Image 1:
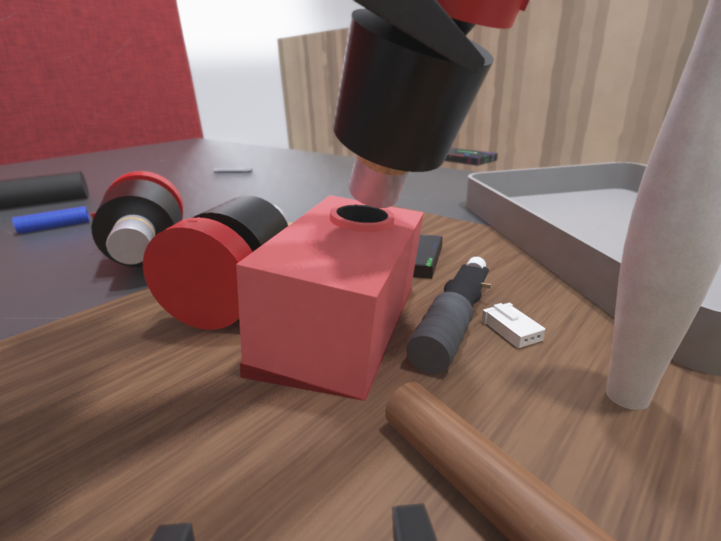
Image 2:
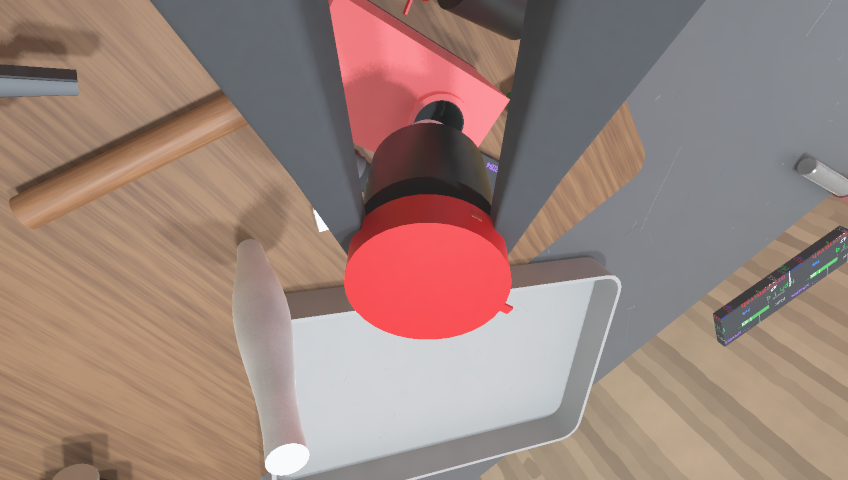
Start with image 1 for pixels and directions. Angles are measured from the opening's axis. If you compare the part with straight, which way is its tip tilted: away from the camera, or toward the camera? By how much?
Away from the camera, 14 degrees

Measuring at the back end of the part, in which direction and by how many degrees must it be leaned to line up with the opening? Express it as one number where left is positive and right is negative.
+10°

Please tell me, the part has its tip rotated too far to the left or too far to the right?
Too far to the left.

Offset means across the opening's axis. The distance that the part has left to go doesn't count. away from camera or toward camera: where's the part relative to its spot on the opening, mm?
toward camera, 7.3 mm

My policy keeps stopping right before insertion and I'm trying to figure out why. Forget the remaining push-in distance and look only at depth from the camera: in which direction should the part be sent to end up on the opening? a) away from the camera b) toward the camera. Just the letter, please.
a

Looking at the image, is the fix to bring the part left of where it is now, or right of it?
The fix is to bring it left.
